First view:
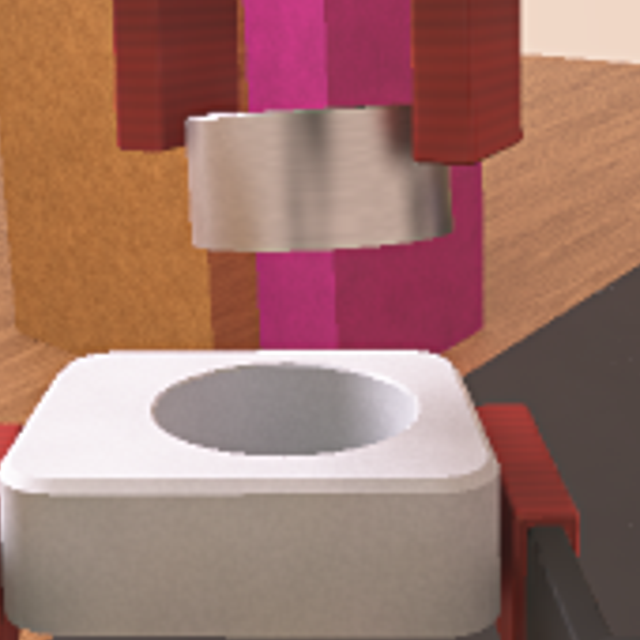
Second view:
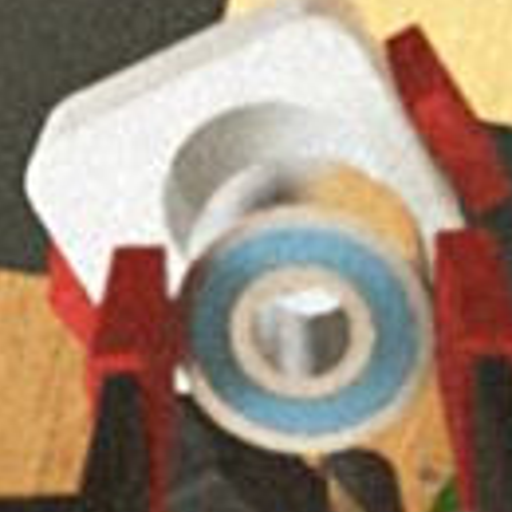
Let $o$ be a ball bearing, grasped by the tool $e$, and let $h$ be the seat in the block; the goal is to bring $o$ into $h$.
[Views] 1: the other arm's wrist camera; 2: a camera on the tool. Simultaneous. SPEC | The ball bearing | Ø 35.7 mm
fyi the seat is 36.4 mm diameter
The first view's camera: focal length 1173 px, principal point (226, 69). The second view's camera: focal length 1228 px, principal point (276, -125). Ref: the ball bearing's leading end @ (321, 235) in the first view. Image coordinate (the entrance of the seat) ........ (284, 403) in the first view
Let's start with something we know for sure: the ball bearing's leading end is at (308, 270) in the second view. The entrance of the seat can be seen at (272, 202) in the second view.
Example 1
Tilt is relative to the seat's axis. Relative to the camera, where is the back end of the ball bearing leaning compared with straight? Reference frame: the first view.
Away from the camera
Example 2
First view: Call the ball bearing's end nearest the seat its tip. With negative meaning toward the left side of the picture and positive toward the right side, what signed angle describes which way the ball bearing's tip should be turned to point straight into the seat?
-2.2°
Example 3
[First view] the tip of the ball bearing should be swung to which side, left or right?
left
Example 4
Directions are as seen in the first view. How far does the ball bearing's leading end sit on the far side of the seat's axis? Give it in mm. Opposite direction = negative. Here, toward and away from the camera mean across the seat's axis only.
-0.4
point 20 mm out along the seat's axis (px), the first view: (280, 262)
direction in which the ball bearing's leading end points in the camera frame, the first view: [0.06, 1.00, -0.05]
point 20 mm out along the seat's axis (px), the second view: (272, 269)
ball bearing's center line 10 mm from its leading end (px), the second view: (305, 305)
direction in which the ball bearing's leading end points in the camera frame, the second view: [0.08, -0.17, 0.98]
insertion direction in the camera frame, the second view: [-0.01, -0.25, 0.97]
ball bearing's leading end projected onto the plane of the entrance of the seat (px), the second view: (304, 190)
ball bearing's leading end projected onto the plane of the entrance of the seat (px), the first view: (325, 404)
